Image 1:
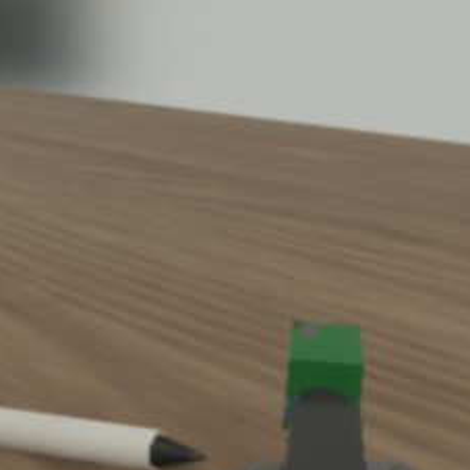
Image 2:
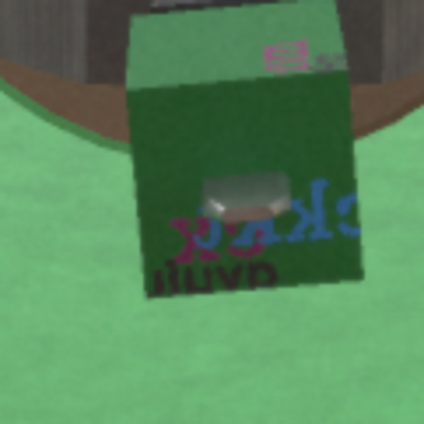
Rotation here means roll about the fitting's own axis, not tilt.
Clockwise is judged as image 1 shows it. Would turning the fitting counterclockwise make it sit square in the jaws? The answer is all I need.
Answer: yes
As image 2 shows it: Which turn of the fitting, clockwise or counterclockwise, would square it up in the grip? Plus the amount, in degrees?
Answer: 5° clockwise
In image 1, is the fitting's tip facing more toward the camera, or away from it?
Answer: away
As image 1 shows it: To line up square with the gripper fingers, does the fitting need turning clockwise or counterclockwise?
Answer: counterclockwise
